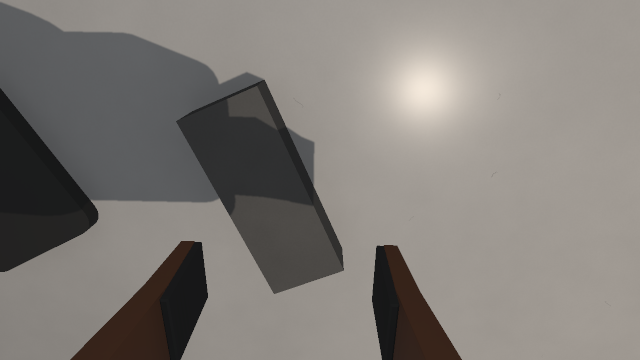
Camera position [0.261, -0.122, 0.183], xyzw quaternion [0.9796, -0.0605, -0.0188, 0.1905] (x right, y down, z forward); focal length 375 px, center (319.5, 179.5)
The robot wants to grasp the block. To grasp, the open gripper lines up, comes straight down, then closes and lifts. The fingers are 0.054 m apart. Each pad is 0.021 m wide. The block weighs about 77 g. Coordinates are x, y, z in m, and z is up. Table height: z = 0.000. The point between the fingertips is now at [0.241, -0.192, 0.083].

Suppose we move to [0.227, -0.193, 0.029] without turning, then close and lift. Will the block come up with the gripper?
No
